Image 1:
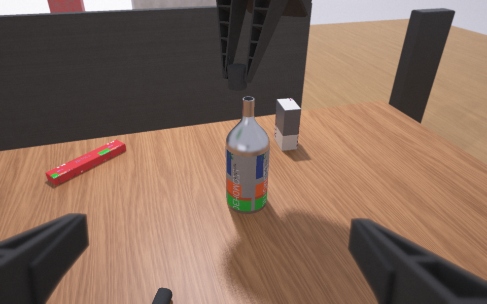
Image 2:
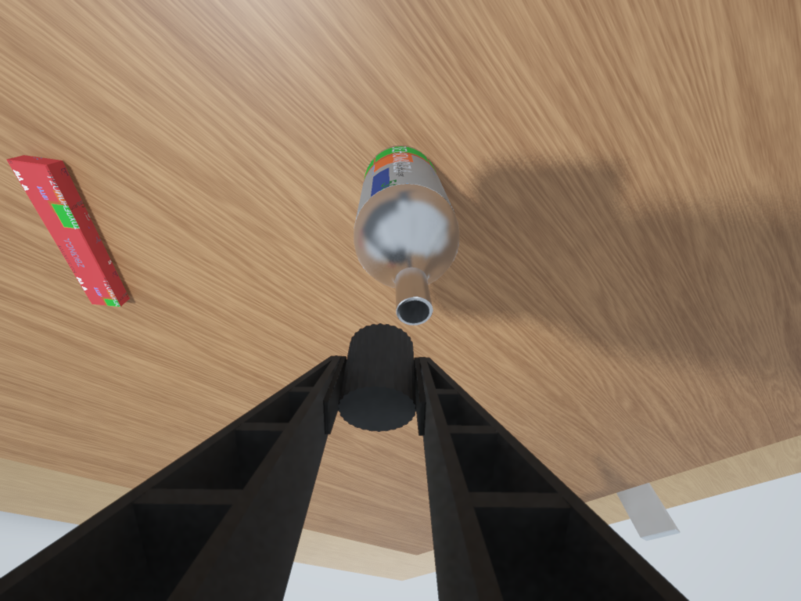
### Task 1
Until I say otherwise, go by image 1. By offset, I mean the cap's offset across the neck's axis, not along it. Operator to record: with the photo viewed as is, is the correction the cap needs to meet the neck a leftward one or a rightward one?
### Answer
Rightward

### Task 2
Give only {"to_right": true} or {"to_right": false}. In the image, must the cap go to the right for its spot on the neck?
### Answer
{"to_right": true}

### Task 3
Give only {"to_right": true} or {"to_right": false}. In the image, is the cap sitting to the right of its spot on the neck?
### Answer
{"to_right": false}

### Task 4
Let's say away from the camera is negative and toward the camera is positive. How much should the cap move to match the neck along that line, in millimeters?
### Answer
+1.4 mm

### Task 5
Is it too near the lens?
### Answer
No

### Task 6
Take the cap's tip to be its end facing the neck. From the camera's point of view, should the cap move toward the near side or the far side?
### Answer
Toward the near side.

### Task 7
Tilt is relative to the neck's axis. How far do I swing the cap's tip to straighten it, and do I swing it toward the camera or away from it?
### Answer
2°, away from the camera

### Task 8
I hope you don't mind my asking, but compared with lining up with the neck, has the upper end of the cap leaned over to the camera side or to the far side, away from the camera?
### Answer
Far side

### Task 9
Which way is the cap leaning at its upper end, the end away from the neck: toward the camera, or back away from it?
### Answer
Back away from it
